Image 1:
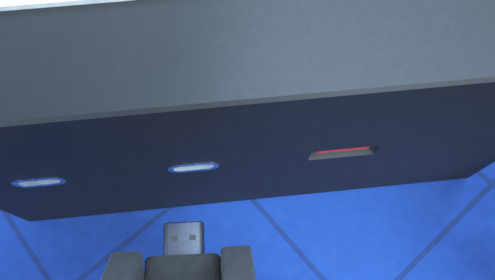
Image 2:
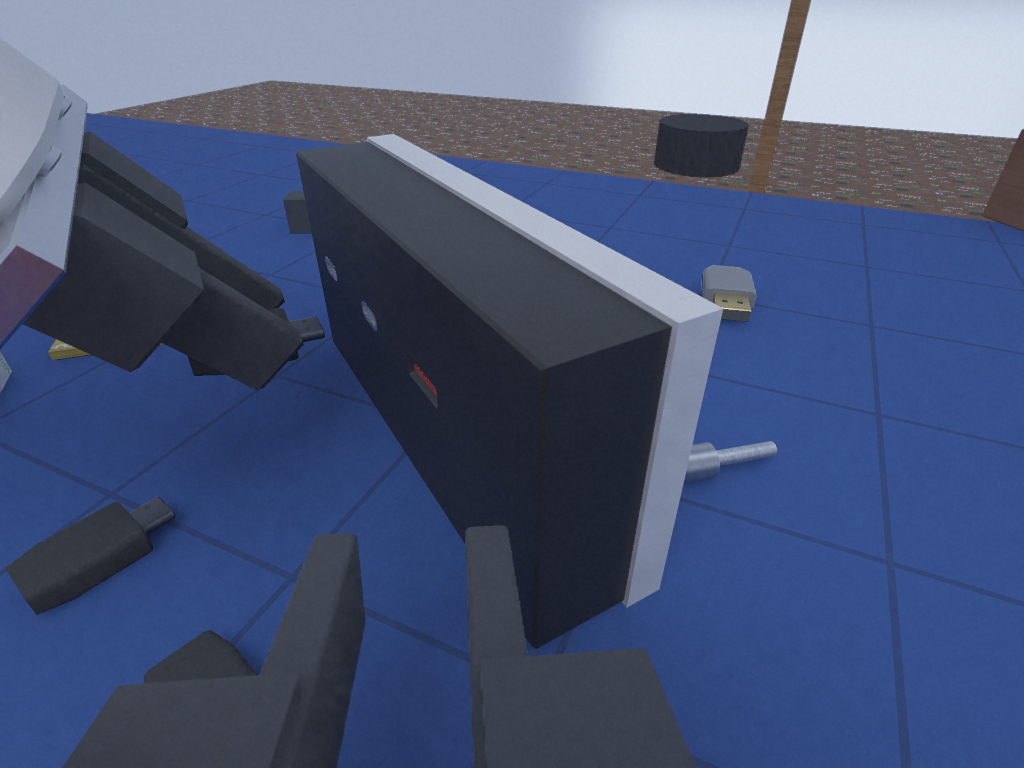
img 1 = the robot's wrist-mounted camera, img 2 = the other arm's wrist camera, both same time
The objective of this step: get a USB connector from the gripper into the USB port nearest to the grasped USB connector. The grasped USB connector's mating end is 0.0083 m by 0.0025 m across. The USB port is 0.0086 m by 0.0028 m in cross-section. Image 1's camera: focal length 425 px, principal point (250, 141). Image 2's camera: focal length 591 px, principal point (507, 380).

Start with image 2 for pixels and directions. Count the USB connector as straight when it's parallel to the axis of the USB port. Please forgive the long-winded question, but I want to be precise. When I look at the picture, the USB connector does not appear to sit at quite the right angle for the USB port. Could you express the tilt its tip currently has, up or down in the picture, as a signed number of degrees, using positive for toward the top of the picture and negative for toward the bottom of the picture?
-3°
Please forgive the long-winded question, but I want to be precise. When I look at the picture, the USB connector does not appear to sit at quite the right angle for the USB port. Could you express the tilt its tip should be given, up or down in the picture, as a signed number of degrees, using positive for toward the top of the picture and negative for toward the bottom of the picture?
+3°
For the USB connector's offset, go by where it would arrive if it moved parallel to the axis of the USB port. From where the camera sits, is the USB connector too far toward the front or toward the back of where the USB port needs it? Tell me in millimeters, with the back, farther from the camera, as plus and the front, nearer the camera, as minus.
+3.0 mm
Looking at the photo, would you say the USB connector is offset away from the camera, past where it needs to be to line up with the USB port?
Yes
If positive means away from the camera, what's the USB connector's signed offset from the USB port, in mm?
+3.0 mm
